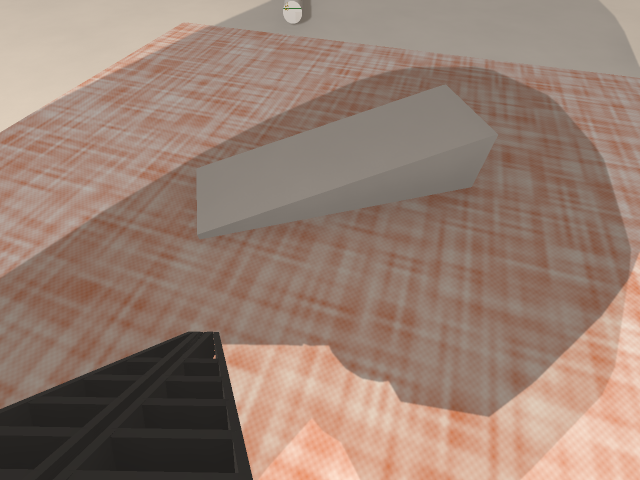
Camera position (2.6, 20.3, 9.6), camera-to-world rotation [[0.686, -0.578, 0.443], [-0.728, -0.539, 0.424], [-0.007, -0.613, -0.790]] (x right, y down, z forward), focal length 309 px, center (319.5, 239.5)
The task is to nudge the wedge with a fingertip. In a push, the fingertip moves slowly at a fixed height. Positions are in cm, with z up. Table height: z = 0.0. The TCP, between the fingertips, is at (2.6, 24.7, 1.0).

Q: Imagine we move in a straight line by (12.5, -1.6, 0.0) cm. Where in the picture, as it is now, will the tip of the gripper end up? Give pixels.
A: (469, 159)

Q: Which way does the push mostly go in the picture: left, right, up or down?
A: right

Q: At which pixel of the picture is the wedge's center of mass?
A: (366, 158)

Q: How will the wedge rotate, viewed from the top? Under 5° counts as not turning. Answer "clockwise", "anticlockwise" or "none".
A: anticlockwise
